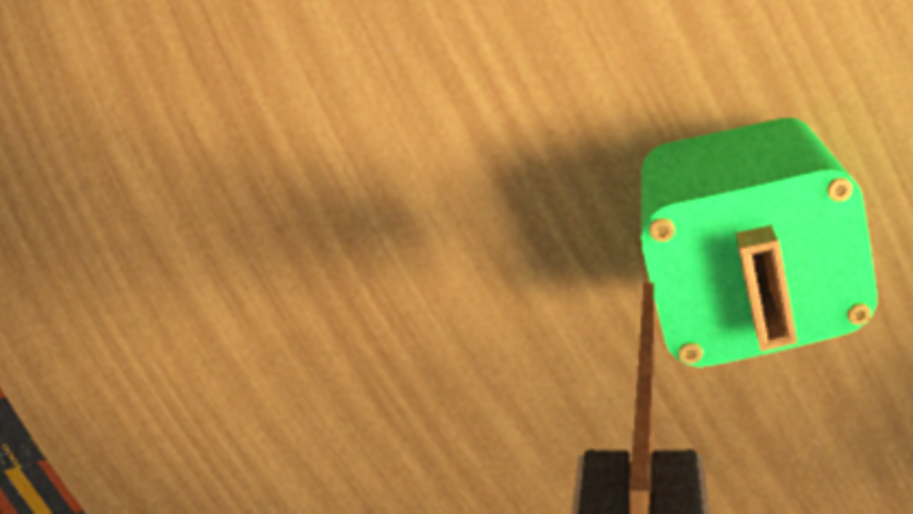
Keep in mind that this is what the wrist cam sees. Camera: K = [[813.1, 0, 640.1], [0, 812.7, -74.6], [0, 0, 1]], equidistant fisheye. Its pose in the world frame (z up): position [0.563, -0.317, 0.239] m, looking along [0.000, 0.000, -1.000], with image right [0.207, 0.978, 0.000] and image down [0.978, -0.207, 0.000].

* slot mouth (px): (769, 297)
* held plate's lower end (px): (649, 324)
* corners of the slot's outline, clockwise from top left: (751, 255), (771, 250), (787, 337), (768, 342)
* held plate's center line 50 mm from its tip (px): (642, 460)
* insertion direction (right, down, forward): [0.00, 0.00, 1.00]
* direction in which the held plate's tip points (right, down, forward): [0.03, -0.02, 1.00]
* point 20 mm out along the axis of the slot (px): (783, 337)
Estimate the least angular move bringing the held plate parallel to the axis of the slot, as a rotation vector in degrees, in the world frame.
[-2, -1, 0]
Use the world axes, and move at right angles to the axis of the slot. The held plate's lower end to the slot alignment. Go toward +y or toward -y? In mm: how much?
+y, 28 mm
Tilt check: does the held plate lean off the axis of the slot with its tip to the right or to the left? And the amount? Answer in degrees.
right, 2.0 deg
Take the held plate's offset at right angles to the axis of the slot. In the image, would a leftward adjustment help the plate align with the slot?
No
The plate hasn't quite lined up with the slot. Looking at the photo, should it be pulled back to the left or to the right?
It should be pulled back to the right.
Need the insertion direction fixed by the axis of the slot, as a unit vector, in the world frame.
[0.00, 0.00, -1.00]
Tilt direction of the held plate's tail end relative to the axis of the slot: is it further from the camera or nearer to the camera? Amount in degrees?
further, 0.9 deg
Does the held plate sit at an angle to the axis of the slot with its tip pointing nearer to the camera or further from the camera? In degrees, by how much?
nearer, 0.9 deg
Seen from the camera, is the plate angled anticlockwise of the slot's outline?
No
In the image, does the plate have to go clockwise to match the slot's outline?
No.
